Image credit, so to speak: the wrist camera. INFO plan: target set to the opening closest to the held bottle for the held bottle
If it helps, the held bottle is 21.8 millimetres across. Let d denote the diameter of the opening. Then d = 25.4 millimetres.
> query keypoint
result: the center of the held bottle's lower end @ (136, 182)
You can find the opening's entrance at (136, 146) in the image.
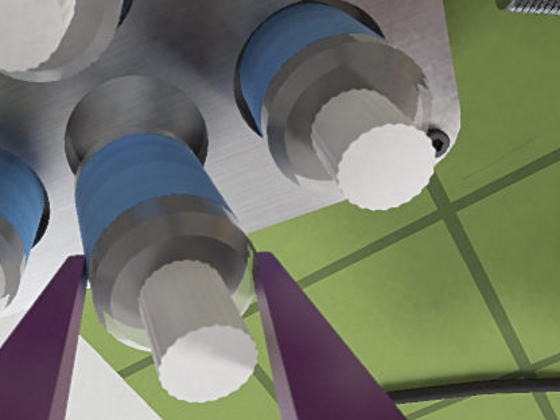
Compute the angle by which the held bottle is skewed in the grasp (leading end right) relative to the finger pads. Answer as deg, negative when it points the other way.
-12

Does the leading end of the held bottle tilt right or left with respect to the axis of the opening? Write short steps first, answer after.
Leading end at (136, 182)
30 mm back along its center line: (177, 286)
If it were straight, that would be at (133, 290)
The difference has a component of 44.3 px right
At about 7.89 px/mm, that's 44.3 / 7.89 = 5.6 mm
Its rear end leans asin(5.6 / 30) = 11° that way, so its leading end points left
Answer: Left

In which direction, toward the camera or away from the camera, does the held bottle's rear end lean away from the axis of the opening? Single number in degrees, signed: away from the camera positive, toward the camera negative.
-1

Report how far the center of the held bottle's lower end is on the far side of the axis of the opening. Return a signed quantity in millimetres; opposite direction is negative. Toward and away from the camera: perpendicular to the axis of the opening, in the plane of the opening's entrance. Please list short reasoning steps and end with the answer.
Leading end at (136, 182), opening at (136, 146)
Gap along the axis ≈ 5.3 mm
Pushed straight in, it lands at (136, 168)
Its miss has a component of 22.7 px away from the camera
Scale that way ≈ 5.13 px/mm
Offset = 22.7 / 5.13 = 4.4 mm
Answer: 4.4

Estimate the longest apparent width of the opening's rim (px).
144 px

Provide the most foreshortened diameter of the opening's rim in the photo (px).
132 px

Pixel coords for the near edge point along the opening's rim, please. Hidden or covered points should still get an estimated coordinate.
(138, 75)
